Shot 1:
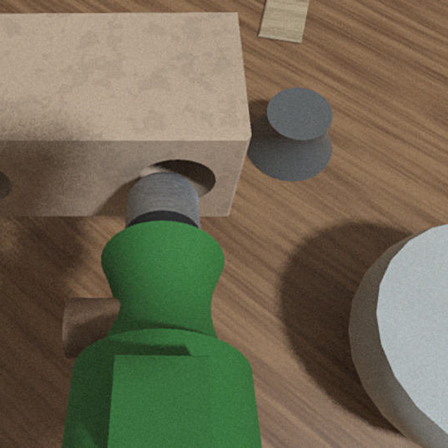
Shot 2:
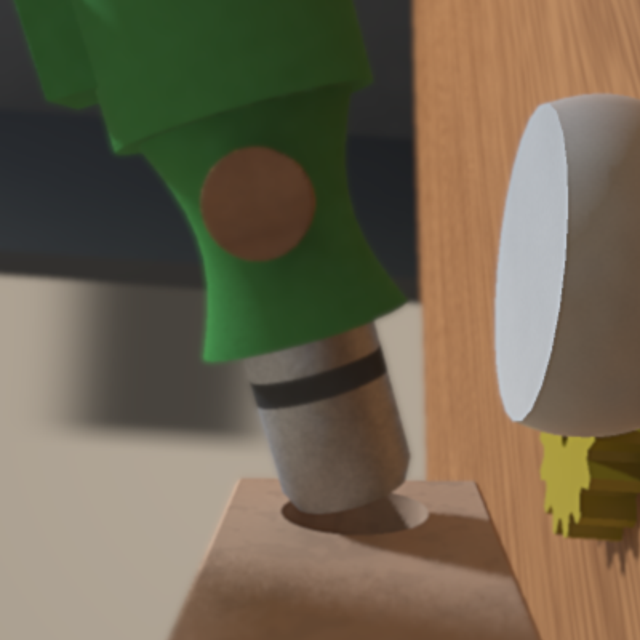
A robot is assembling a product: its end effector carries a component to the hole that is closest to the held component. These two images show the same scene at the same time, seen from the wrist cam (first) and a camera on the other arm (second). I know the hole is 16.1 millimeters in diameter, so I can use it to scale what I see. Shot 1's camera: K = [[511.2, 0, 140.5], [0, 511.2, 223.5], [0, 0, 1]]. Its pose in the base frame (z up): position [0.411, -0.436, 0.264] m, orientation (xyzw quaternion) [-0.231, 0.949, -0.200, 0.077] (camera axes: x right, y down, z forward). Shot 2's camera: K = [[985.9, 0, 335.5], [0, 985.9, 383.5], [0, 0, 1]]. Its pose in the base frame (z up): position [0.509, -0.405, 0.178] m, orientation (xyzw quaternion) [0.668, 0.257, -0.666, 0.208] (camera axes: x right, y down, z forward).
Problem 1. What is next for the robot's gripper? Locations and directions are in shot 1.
Tilt the component's rear end 16° to the far side, pivoting on its leading end. Move the component 2.7 mm right. Then slide it straight in.
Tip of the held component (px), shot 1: [162, 194]
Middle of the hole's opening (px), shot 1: [176, 182]
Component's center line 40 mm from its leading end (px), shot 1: [161, 380]
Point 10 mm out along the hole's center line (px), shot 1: [177, 225]
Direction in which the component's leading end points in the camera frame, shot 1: [0.03, -0.72, 0.69]
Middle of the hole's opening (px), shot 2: [354, 510]
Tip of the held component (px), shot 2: [351, 489]
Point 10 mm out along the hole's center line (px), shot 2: [355, 421]
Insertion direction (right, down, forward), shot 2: [-0.01, 0.98, 0.19]
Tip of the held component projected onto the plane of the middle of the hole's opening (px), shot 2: [351, 518]
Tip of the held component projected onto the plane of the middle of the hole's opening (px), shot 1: [162, 181]
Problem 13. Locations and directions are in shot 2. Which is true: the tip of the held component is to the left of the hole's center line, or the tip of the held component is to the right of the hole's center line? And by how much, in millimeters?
Left, 0.3 mm
